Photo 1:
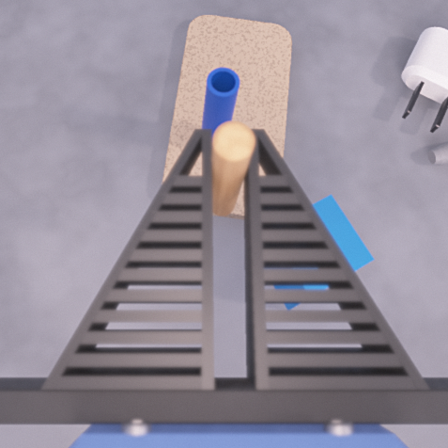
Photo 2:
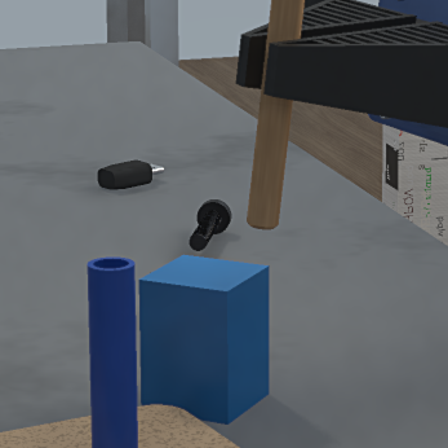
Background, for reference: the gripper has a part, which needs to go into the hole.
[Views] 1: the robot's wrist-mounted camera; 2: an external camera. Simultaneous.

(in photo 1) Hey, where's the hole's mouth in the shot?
(223, 81)
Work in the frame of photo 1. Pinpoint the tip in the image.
(222, 203)
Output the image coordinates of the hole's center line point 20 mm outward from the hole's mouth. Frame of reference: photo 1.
(229, 46)
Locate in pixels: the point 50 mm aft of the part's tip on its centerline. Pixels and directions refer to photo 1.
(231, 154)
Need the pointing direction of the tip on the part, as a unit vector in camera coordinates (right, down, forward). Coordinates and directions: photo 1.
[0.00, 0.29, 0.96]
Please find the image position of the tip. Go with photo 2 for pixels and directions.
(262, 226)
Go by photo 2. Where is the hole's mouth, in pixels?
(111, 263)
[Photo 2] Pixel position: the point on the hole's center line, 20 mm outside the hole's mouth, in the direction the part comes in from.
(109, 178)
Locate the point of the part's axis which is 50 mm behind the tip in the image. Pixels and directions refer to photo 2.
(285, 19)
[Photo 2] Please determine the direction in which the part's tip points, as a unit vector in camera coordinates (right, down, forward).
[-0.11, 0.97, 0.22]
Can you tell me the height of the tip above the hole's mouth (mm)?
2 mm
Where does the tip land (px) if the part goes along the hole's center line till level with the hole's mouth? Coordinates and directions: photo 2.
(262, 235)
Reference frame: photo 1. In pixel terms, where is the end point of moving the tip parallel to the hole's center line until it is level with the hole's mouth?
(221, 205)
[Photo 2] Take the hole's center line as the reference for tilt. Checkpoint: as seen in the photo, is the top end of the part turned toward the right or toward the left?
right
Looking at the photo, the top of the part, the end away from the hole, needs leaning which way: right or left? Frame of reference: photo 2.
left
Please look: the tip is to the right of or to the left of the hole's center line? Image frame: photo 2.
right
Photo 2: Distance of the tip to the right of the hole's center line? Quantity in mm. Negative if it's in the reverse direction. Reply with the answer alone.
35
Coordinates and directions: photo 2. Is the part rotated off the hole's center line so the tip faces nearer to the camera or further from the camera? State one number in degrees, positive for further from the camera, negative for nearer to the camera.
-1
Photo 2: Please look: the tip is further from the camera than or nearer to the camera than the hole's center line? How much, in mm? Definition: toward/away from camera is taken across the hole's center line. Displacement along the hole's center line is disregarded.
further, 23 mm
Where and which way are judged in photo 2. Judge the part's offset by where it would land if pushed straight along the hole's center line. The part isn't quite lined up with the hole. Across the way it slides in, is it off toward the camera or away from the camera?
away
